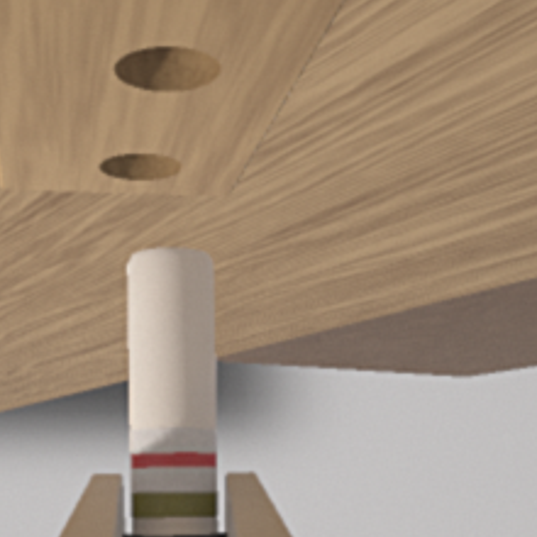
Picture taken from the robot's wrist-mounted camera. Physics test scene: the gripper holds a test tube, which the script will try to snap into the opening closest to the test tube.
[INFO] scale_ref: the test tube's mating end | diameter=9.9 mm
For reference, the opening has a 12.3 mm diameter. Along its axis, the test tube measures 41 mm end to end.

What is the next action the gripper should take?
It's lined up and straight, so slide it straight in.
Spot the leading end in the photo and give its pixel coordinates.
(170, 257)
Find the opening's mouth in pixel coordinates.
(167, 70)
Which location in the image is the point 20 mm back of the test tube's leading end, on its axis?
(173, 432)
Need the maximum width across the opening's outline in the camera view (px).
107 px
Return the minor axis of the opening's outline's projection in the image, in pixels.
46 px
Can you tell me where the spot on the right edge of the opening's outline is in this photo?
(221, 70)
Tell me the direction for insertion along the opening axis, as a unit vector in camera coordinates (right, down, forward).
[-0.01, -1.00, -0.02]
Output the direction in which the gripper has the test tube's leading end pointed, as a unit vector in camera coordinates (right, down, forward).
[-0.02, -1.00, -0.02]
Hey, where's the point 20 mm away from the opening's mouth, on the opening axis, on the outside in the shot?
(170, 246)
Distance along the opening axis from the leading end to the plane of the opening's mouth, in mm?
21 mm
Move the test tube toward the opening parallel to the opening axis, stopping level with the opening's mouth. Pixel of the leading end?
(167, 71)
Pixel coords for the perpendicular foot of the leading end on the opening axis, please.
(170, 256)
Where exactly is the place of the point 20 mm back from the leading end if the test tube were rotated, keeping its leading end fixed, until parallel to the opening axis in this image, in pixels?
(173, 432)
